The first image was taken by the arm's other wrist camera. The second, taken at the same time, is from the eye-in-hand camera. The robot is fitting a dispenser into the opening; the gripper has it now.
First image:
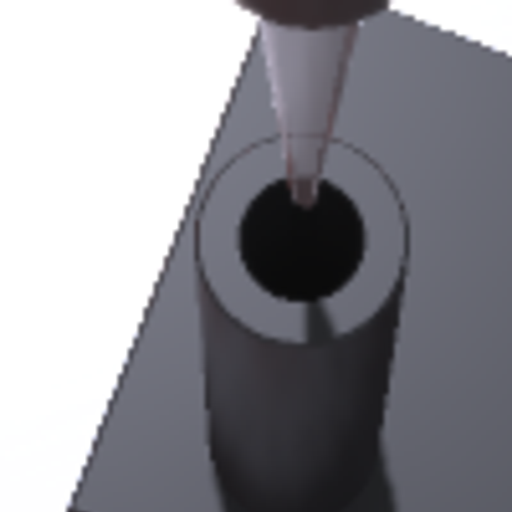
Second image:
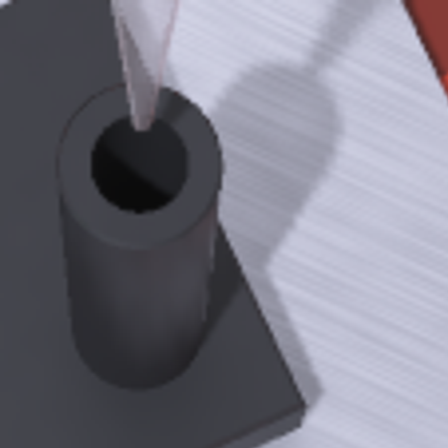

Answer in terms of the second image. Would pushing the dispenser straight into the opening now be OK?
Yes. It's lined up and straight, so guide it straight in.
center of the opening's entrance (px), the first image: [301, 239]
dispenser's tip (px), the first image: [304, 195]
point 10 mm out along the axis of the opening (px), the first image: [304, 180]
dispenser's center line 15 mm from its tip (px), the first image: [307, 95]
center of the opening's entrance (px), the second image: [139, 164]
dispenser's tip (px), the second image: [142, 122]
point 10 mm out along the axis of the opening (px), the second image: [140, 116]
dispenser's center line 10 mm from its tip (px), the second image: [143, 69]
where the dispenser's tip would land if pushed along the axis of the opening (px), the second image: [141, 161]
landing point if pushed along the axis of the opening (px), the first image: [302, 243]
